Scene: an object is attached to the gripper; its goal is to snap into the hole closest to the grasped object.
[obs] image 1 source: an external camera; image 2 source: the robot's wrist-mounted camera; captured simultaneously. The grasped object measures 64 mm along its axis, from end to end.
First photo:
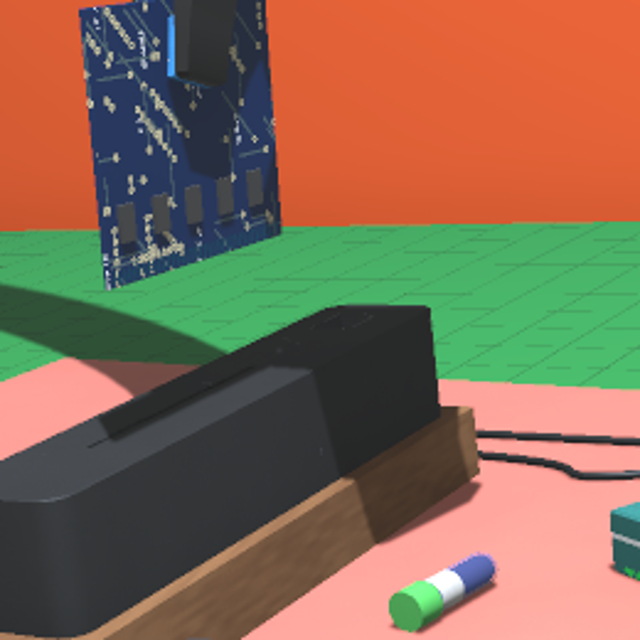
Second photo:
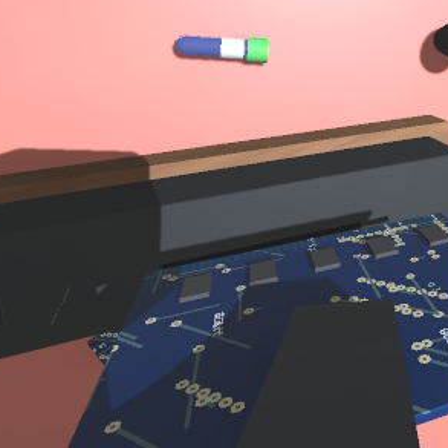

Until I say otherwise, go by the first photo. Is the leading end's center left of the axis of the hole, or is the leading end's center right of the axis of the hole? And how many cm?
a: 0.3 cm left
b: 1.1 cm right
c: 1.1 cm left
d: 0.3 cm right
b

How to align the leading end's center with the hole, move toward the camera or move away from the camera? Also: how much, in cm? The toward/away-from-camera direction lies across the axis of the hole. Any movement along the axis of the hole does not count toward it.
Away, 1.2 cm

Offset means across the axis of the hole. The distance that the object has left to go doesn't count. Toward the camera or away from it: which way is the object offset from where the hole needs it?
Toward

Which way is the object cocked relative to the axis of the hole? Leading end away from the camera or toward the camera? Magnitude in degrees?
Toward, 1 degree

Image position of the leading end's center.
(199, 260)

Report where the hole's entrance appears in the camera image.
(175, 404)

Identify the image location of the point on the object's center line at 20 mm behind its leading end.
(192, 180)

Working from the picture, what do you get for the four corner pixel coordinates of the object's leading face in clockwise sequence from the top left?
(109, 288), (274, 235), (279, 235), (114, 288)

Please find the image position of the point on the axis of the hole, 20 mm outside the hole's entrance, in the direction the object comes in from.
(165, 329)

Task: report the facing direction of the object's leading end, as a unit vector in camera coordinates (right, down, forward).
[0.08, 0.97, 0.22]

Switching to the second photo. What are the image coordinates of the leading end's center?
(307, 242)

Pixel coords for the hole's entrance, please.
(282, 242)

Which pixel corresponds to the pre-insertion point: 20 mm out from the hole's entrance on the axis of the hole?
(290, 269)

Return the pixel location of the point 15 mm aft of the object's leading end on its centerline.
(316, 267)

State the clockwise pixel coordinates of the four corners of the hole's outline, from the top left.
(164, 264), (384, 217), (384, 222), (164, 270)

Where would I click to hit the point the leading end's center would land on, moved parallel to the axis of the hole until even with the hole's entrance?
(289, 195)

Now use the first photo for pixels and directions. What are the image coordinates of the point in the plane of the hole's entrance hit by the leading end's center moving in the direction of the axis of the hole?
(218, 410)
